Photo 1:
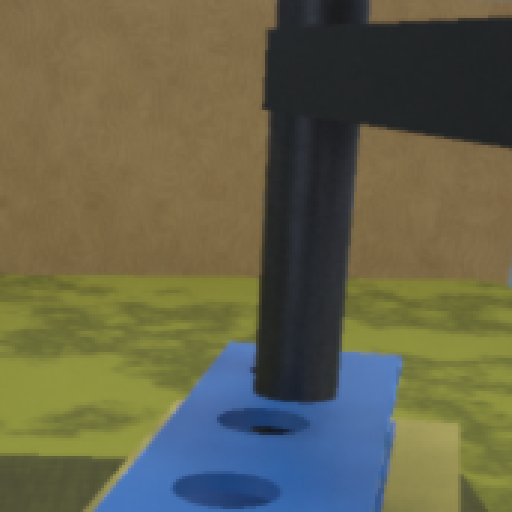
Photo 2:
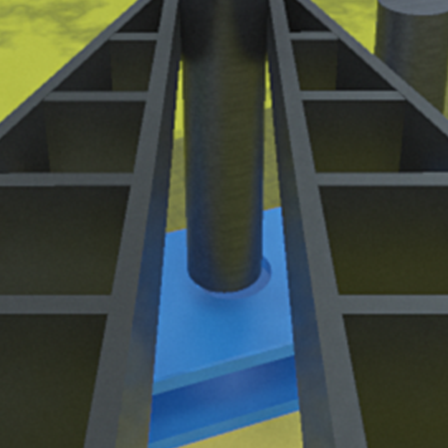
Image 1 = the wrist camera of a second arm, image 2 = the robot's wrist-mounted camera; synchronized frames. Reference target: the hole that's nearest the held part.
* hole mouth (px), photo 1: (263, 421)
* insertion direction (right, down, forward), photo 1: [-0.04, 0.93, 0.36]
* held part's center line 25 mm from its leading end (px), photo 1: (305, 246)
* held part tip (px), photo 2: (224, 266)
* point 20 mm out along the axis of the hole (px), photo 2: (230, 190)

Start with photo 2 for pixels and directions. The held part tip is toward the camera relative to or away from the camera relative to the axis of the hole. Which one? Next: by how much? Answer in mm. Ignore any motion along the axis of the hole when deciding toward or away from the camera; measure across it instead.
6.6 mm toward

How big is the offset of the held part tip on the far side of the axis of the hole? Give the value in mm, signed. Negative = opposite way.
-6.6
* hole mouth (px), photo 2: (231, 271)
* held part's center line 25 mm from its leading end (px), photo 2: (224, 158)
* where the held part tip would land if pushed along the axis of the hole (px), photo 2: (225, 293)
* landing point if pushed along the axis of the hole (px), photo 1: (293, 429)

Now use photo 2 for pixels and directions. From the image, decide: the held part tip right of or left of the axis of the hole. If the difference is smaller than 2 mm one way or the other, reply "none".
none

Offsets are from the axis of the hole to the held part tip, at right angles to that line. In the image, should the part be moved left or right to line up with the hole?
Right
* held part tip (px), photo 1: (295, 392)

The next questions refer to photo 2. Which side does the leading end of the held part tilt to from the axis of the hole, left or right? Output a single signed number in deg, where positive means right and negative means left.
-1
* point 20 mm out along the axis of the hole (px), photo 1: (269, 310)
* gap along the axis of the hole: 6.8 mm
